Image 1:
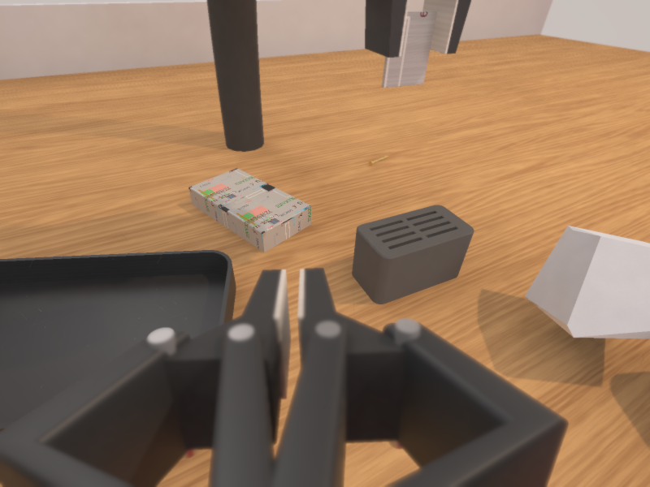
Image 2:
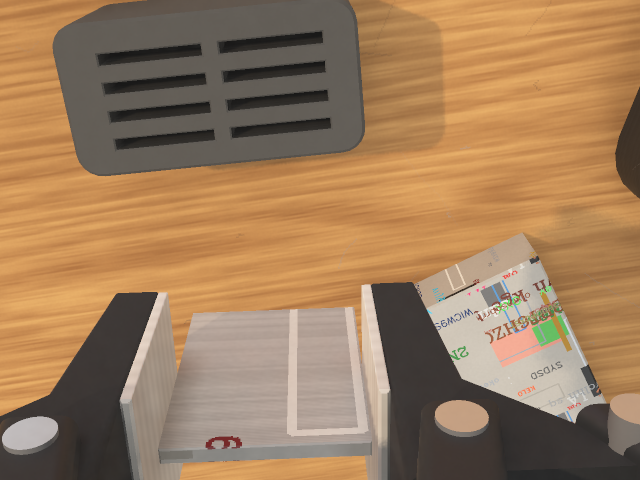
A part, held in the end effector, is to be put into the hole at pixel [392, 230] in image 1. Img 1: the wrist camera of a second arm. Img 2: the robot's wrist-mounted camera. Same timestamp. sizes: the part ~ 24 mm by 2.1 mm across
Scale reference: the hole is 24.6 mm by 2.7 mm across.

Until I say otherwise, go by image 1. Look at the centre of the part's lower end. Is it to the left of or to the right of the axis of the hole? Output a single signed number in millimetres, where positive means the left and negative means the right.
8.2
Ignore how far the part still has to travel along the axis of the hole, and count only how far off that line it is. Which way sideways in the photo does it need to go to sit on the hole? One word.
right
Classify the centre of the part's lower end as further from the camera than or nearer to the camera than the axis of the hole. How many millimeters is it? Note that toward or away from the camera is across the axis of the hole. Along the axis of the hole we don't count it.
9.9 mm further
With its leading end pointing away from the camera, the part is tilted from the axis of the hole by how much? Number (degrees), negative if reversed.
0.0
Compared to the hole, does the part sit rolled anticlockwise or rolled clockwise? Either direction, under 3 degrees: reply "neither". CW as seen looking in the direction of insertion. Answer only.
Clockwise
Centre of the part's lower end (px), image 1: [402, 85]
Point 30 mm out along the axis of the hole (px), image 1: [400, 189]
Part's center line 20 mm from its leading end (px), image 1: [409, 41]
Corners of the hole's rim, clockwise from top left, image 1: [375, 234], [406, 225], [409, 227], [377, 236]
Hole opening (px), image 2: [277, 100]
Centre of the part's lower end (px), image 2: [274, 315]
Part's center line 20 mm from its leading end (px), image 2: [269, 392]
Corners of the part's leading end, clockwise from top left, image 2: [193, 312], [354, 306], [354, 318], [194, 324]
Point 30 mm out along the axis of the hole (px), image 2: [274, 134]
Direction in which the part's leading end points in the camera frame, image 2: [-0.02, -0.39, 0.92]
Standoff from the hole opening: 84.6 mm
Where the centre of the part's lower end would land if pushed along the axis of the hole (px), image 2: [284, 151]
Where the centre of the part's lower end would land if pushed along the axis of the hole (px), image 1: [381, 220]
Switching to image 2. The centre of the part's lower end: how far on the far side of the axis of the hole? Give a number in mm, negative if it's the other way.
12.6
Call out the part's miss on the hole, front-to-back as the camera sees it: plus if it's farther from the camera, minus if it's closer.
+12.6 mm
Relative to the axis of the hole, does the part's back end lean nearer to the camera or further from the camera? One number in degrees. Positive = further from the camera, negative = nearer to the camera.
0.0
